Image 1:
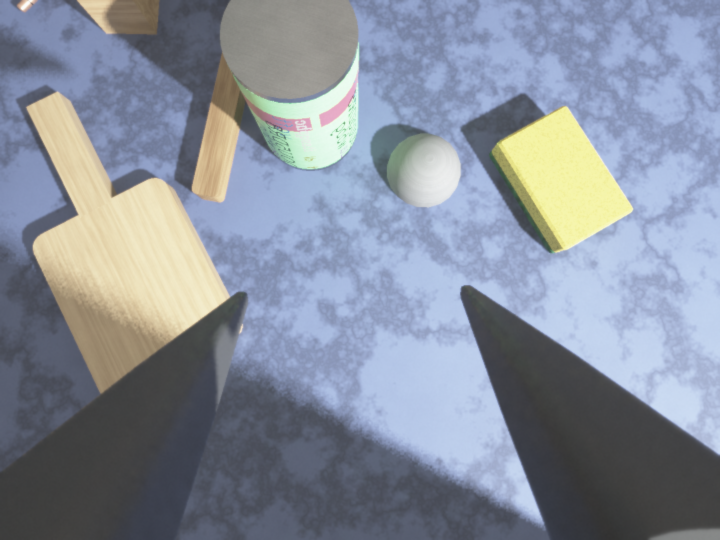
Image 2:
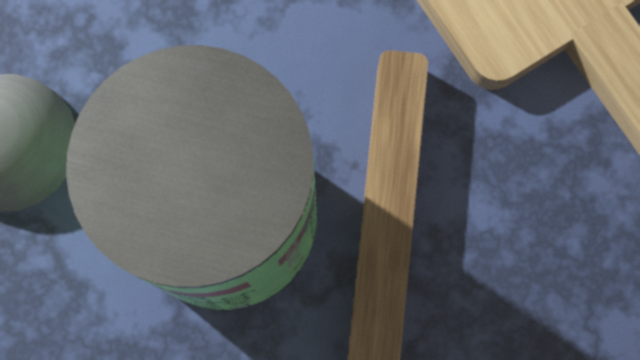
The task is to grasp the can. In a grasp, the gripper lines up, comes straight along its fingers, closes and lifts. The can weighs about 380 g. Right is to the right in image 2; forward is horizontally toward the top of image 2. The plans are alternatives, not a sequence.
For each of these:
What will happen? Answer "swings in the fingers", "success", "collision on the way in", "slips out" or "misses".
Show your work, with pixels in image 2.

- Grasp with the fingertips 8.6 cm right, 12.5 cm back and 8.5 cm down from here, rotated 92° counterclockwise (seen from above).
Open fingertips: (318, 16) and (344, 224)
Their height above the table: 10.2 cm
Way in: clear.
The fingers overlap it by 1.1 cm from their tips.
They meet a corner or a slope.
That's too steep for friction to hold.
Answer: slips out

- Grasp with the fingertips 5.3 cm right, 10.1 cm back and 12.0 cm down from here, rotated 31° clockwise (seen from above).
Open fingertips: (152, 36) and (322, 117)
Their height above the table: 6.7 cm
Way in: clear.
Between the pads: nothing. They close 0.2 cm to the side of it.
Answer: misses
